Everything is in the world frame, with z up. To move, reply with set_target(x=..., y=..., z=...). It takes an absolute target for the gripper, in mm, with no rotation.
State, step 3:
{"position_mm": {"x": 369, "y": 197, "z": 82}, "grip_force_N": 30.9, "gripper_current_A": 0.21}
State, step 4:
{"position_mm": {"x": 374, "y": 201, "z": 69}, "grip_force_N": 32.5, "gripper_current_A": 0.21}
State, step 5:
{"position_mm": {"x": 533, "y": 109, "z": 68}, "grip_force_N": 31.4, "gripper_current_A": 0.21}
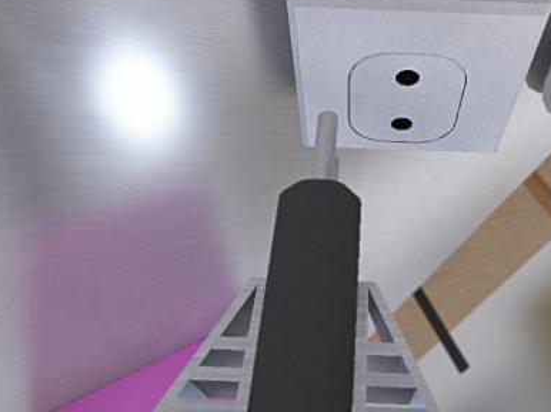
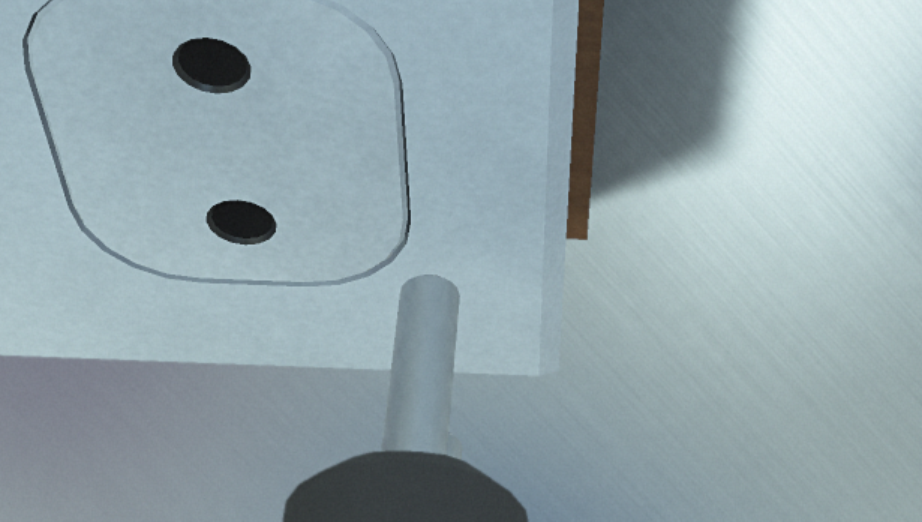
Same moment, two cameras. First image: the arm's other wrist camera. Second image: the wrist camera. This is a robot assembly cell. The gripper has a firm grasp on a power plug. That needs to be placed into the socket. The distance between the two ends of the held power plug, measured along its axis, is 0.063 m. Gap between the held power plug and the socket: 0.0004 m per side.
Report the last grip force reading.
31.4 N
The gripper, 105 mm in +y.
set_target(x=533, y=214, z=68)
